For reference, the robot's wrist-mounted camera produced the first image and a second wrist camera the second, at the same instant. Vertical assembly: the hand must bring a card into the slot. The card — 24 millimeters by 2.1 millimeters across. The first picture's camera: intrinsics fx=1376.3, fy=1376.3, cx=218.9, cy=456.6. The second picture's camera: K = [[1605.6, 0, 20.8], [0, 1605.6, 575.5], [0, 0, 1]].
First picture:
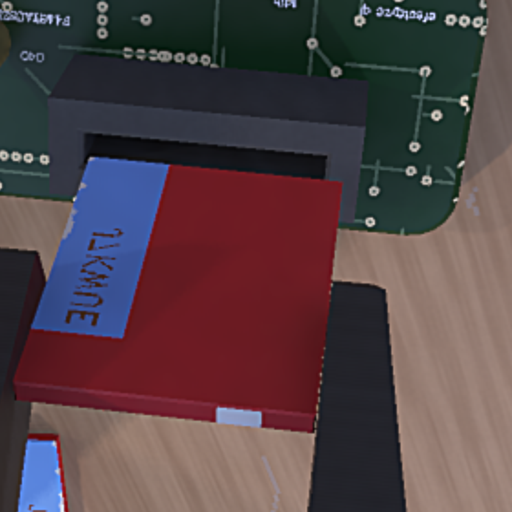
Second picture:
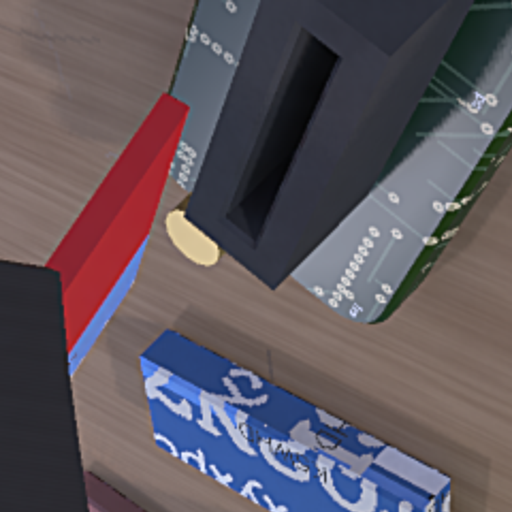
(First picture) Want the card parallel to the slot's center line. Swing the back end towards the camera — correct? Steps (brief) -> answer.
Leading end at [215, 177]
30 mm back along its center line: [167, 391]
If it were straight, that would be at [171, 331]
The difference has a component of 62.5 px away from the camera
At about 10.91 px/mm, that's 62.5 / 10.91 = 5.7 mm
Its back end leans asin(5.7 / 30) = 11° that way, so its leading end points towards the camera
Answer: Yes

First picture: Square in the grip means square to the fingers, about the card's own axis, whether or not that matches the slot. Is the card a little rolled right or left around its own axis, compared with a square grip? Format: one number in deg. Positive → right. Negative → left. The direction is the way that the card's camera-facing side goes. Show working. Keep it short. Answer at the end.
Across its leading end, its midline runs from [90, 165] to [341, 190]
Square in the fingers, that would run from [90, 164] to [341, 190]
So it's rolled about 0°
Answer: 0

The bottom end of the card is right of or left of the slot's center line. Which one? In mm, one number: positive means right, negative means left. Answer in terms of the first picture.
1.6

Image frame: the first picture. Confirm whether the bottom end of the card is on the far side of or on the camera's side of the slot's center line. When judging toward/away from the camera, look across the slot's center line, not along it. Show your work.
The first picture: leading end at [215, 177], slot at [203, 161]
The second picture: leading end at [148, 194], slot at [273, 147]
Let g be the gap along the axis, d the offset away from the first picture's camera, and s the offset to the right in the first picture
s ≈ 1.6 mm
In the first picture it looks 1.1 mm out along the axis: 0.4 g + 0.92 d - 0.01 s = 1.1
In the second picture it looks 8.9 mm out along the axis: 0.82 g - 0.01 d - 0.57 s = 8.9
Solving: g = 11.9 mm, d = -4.0 mm
Answer: Camera's side
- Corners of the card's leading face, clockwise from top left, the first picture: [90, 155], [342, 180], [340, 199], [91, 174]
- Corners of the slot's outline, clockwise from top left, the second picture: [298, 29], [335, 58], [252, 245], [221, 220]
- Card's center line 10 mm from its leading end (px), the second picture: [82, 292]
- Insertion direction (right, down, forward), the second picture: [0.66, -0.68, 0.31]
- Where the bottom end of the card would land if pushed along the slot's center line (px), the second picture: [246, 101]
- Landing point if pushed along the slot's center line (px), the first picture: [228, 131]

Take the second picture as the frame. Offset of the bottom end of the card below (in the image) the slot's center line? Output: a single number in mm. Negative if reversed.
-4.0

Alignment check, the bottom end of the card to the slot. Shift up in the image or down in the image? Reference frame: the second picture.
Down

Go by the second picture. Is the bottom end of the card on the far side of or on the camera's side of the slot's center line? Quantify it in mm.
Camera's side, 1.5 mm

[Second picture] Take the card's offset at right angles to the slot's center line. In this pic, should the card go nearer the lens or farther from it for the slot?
Farther
